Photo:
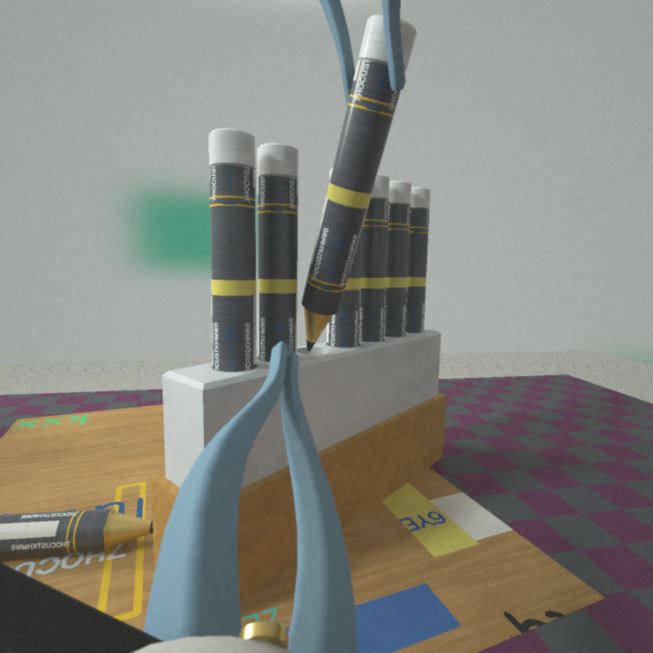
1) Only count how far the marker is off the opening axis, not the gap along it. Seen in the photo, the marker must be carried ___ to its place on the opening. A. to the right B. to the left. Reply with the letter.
A

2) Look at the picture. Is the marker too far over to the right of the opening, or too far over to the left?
left

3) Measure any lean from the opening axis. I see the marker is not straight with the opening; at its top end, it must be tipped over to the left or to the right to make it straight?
It must be tipped to the left.

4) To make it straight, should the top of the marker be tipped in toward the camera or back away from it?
It should be tipped 20 degrees back away from the camera.
